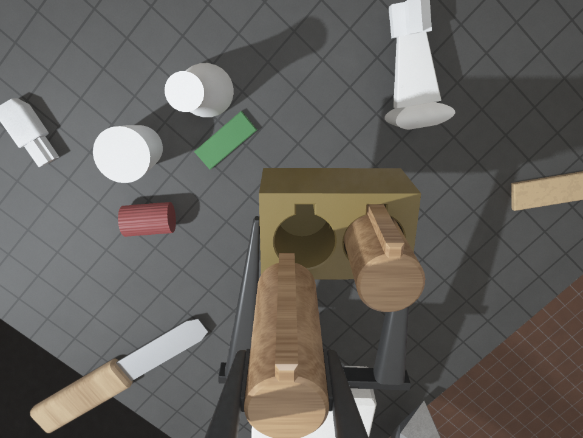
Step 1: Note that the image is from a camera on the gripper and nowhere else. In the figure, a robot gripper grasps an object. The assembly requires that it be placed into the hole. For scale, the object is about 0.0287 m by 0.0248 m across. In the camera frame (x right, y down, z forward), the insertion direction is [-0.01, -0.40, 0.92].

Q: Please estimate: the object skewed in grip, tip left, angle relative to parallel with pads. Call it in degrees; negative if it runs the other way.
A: 0
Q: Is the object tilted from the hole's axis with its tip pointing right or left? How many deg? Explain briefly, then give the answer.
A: Tip at (286, 285)
50 mm back along its center line: (286, 367)
If it were straight, that would be at (286, 367)
The difference has a component of 0.0 px left
At about 3.07 px/mm, that's 0.0 / 3.07 = 0.0 mm
Its back end leans asin(0.0 / 50) = 0° that way
So: 0 deg
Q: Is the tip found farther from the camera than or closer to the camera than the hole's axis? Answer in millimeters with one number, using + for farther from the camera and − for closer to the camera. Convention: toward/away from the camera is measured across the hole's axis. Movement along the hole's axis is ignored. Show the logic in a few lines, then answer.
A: Tip at (286, 285), hole at (304, 242)
Gap along the axis ≈ 7.7 mm
Pushed straight in, it lands at (286, 276)
Its miss has a component of 33.9 px farther from the camera
Scale that way ≈ 2.02 px/mm
Offset = 33.9 / 2.02 = 16.8 mm
So: 16.8
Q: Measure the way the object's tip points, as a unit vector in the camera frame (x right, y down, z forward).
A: [-0.01, -0.40, 0.92]
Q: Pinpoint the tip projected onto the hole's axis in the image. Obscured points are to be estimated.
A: (305, 250)
